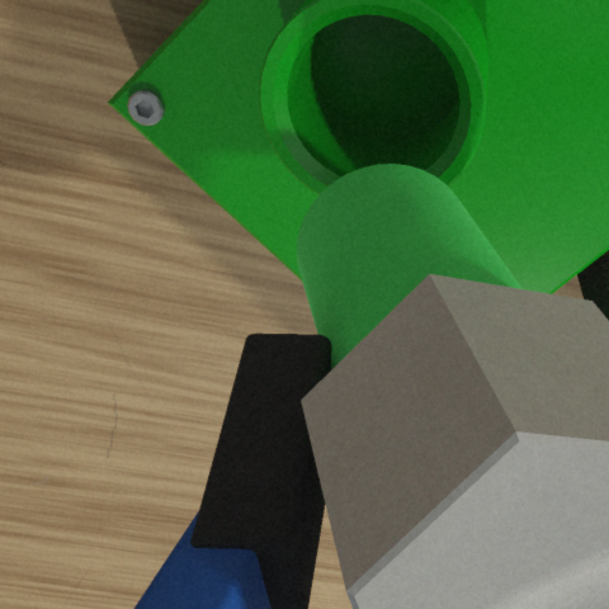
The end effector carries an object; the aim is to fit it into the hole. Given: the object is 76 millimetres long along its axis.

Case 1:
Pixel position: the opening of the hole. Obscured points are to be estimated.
[372, 106]
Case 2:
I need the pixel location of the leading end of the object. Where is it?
[382, 241]
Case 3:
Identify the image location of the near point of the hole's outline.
[398, 22]
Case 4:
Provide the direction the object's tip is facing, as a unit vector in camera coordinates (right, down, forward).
[-0.28, -0.45, 0.85]
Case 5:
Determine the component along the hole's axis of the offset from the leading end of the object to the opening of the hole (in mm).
12.3 mm
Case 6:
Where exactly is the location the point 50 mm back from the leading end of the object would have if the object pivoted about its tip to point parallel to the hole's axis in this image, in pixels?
[330, 433]
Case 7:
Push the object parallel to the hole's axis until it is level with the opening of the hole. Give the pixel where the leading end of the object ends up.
[390, 211]
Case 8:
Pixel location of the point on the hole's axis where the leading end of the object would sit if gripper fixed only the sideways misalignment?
[361, 130]
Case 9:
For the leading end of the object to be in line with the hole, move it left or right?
Left
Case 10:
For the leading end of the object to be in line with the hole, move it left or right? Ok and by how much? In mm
Left, 7.8 mm
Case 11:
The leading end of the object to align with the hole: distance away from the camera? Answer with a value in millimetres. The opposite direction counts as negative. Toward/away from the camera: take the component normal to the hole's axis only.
-15.3
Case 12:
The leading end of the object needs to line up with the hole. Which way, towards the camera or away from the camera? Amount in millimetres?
Towards, 15.3 mm
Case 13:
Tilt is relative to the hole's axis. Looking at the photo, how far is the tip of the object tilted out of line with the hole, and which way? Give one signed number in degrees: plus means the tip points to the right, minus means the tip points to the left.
-17°
